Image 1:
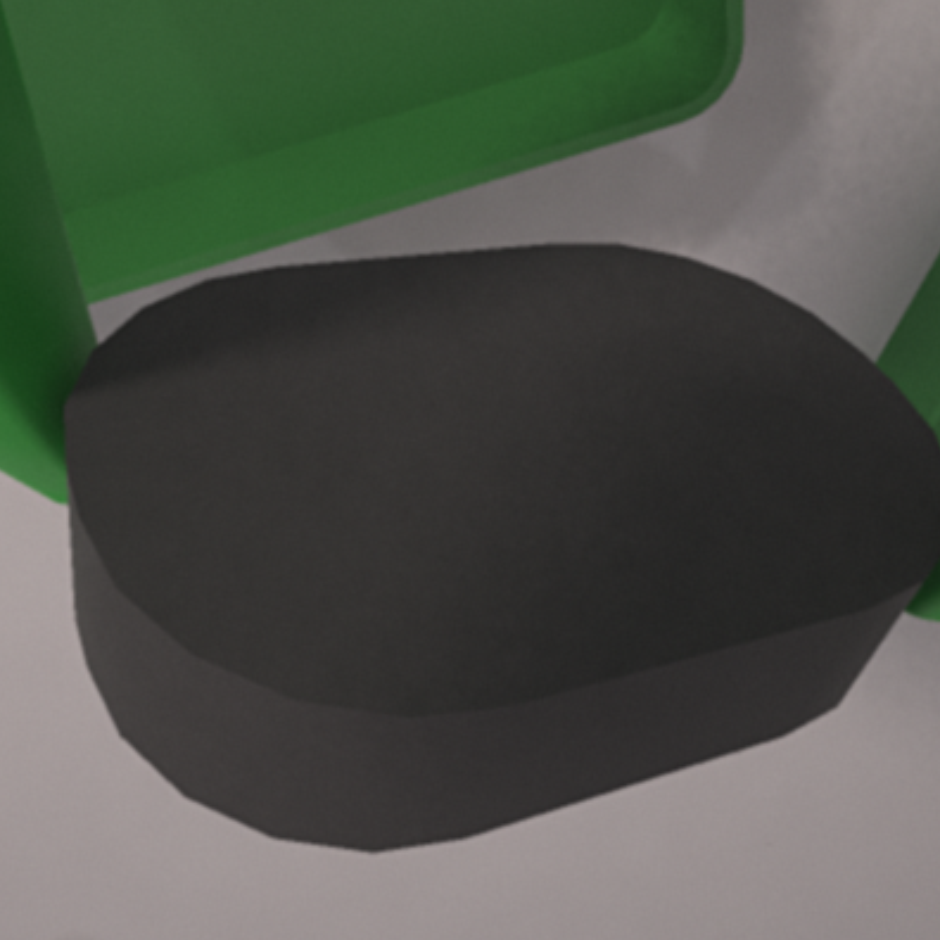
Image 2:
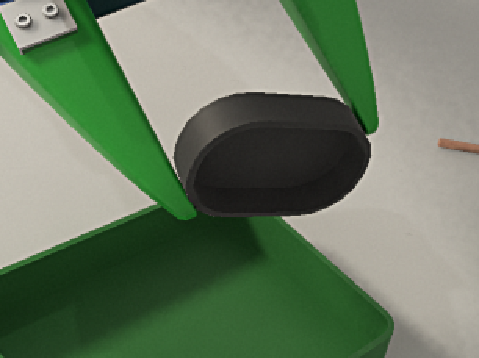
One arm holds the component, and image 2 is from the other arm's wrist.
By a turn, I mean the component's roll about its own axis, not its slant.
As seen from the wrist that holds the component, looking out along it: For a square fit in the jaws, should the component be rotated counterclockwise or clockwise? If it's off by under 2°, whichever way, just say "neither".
clockwise

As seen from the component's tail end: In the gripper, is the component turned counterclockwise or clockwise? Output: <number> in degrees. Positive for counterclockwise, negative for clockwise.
30

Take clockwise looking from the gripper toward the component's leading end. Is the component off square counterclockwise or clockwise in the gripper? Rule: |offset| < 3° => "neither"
counterclockwise

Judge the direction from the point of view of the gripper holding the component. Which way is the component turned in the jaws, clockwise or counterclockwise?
counterclockwise
